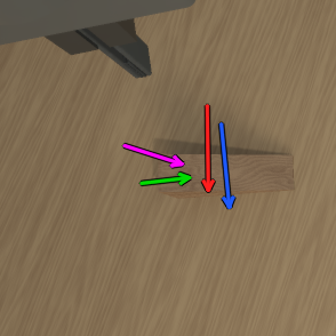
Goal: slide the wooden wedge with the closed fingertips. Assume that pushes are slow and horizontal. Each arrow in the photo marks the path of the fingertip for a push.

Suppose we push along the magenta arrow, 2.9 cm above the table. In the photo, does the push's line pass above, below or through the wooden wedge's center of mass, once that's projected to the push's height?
Through it

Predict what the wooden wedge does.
It slides along with almost no turn.
